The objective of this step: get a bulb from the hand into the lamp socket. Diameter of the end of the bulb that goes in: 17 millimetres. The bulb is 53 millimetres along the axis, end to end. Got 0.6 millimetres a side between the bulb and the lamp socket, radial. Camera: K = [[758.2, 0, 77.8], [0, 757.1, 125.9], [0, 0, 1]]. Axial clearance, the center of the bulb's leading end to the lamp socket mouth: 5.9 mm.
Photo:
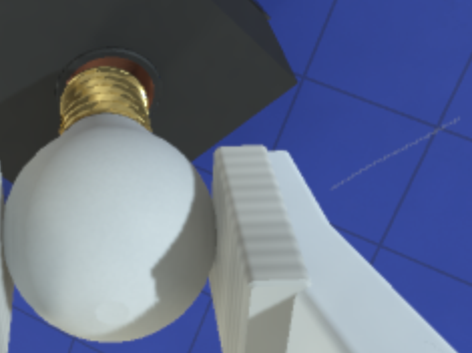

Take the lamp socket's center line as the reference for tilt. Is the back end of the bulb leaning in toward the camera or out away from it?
toward
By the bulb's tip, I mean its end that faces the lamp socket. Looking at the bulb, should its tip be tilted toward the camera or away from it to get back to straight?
toward
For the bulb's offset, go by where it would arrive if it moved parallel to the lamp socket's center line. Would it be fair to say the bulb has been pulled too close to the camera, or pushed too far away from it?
pulled
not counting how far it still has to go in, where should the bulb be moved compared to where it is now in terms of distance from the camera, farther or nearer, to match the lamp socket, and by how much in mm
farther, 2.9 mm
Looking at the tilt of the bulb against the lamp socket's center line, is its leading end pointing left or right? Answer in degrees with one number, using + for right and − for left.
3
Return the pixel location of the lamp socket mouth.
[109, 94]
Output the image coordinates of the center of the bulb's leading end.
[103, 101]
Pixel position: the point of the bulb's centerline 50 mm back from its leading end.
[111, 295]
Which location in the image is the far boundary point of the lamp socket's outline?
[113, 129]
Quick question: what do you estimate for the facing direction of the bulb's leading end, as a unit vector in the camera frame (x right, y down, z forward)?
[0.01, -0.57, 0.82]
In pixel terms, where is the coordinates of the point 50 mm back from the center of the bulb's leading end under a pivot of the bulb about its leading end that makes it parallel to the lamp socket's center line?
[131, 311]
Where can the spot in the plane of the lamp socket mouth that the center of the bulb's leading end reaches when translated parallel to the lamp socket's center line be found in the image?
[101, 84]
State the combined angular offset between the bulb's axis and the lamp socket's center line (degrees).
5°
